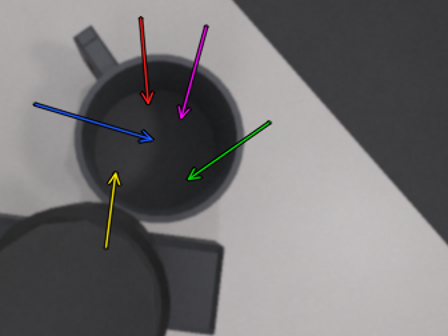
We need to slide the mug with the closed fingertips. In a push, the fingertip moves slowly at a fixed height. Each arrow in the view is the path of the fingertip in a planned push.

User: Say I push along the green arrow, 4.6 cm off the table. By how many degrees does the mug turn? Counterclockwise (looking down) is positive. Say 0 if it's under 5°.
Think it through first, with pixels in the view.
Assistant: The push goes from (269, 122) to (188, 179).
In the view, it goes mostly left.
The center of mass is at (150, 137).
The push's line passes below the center of mass.
Pushing left, below the center of mass, turns it clockwise.
Answer: -40
